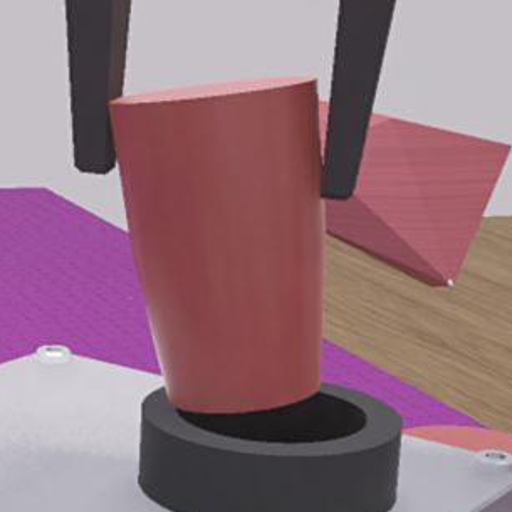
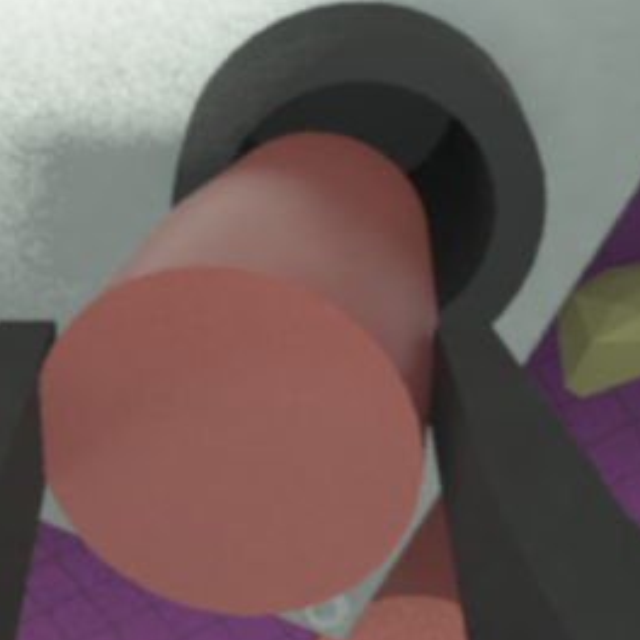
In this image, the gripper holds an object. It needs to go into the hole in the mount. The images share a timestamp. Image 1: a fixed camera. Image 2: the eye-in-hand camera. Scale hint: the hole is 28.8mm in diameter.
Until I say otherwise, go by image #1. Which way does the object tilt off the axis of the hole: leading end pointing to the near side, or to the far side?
near side
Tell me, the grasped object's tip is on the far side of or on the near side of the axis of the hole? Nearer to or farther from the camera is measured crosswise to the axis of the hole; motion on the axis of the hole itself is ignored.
near side
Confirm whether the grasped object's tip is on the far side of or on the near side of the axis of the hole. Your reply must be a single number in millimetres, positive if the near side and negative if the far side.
1.0
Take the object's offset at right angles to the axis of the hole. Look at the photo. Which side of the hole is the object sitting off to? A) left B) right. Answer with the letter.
A
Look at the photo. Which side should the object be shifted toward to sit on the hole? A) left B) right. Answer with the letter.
B
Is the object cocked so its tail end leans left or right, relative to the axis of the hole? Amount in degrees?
left, 9 degrees
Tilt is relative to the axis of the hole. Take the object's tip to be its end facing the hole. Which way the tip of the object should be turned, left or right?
It should be turned to the left.
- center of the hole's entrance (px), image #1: (271, 412)
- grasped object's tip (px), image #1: (244, 391)
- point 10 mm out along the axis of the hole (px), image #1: (275, 347)
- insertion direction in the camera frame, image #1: [-0.04, 0.97, 0.25]
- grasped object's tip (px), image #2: (317, 239)
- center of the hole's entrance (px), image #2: (356, 215)
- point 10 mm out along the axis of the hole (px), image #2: (359, 253)
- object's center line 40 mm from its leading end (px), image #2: (236, 419)
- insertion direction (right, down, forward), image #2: [0.06, -0.48, 0.88]
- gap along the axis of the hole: 3.2 mm
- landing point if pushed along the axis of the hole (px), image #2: (317, 227)
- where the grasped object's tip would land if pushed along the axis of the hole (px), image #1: (242, 412)
